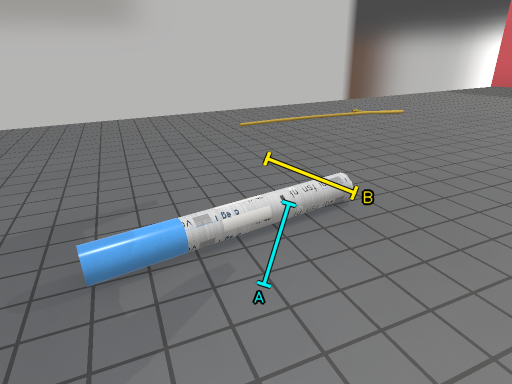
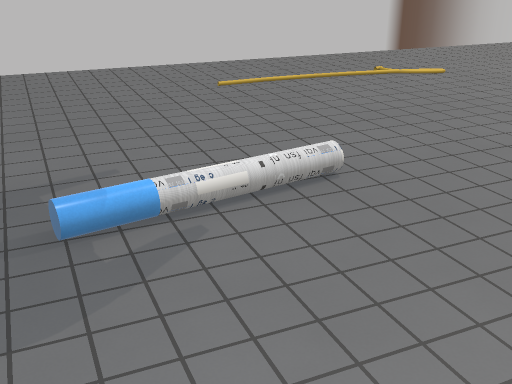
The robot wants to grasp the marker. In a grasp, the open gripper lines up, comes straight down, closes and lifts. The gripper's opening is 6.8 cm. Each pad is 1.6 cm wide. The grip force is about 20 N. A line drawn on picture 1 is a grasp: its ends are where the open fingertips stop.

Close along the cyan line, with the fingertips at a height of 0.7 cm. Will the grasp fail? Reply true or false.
true
